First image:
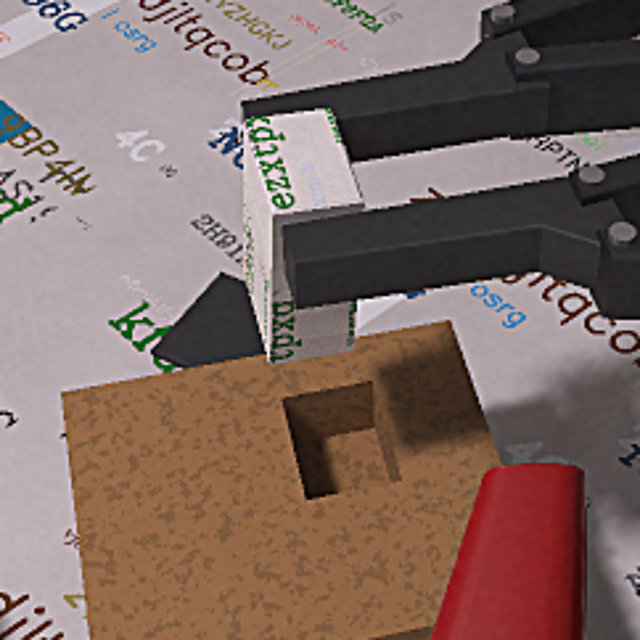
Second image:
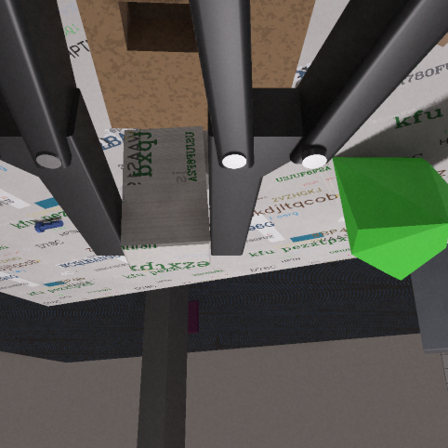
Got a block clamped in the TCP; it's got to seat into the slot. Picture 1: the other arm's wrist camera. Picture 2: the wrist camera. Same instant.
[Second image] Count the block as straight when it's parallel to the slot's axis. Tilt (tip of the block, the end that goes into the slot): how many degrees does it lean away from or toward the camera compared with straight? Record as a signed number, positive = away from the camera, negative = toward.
5°
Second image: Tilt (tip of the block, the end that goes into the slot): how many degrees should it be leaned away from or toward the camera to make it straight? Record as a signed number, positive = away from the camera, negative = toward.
-5°
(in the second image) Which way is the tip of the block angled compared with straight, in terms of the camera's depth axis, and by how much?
Away from the camera, 5°
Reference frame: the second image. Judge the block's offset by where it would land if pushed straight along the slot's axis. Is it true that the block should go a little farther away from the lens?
No
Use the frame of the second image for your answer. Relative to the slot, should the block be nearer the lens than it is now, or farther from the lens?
Nearer
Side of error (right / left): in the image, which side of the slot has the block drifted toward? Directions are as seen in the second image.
Right
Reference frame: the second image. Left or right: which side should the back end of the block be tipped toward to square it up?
Left
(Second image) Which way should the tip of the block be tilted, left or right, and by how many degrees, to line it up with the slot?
Right, 3 degrees
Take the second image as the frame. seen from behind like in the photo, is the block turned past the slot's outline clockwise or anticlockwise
anticlockwise
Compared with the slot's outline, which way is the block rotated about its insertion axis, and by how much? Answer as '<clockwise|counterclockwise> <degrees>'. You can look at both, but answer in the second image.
counterclockwise 2
